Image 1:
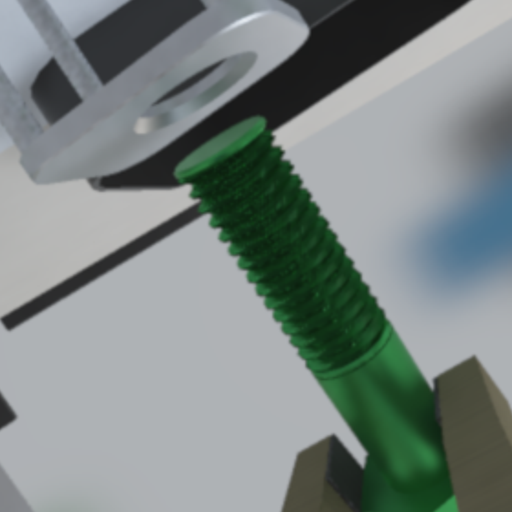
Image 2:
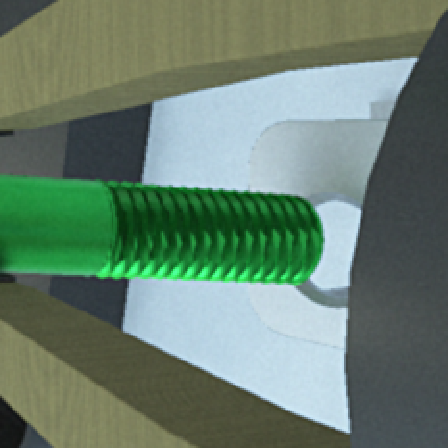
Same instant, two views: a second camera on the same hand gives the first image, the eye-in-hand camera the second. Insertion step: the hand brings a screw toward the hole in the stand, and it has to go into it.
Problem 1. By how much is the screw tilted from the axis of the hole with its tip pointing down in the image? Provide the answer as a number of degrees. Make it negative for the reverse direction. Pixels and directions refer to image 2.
8

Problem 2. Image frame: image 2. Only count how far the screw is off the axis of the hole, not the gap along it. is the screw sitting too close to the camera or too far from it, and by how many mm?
too far from the camera, 2.0 mm

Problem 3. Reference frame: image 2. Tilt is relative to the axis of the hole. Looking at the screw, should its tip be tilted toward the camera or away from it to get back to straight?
away

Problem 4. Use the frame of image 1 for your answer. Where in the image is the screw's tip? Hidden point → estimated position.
(217, 143)

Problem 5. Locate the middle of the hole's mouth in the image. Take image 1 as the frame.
(196, 93)

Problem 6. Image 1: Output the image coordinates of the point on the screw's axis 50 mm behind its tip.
(353, 351)

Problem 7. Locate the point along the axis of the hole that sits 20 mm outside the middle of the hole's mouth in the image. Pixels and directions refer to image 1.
(259, 190)

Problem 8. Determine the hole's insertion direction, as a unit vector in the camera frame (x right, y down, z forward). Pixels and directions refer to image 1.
[-0.54, -0.84, -0.10]

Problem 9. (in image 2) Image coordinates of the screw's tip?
(294, 239)

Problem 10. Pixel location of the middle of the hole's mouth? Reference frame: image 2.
(329, 249)

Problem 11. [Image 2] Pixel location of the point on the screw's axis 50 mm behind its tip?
(83, 227)

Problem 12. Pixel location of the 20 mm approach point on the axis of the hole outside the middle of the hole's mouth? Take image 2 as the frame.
(270, 256)

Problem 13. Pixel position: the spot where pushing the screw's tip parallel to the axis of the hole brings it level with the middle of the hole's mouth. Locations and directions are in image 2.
(319, 237)

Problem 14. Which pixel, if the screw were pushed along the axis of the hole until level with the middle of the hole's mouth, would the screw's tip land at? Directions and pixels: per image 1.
(190, 102)
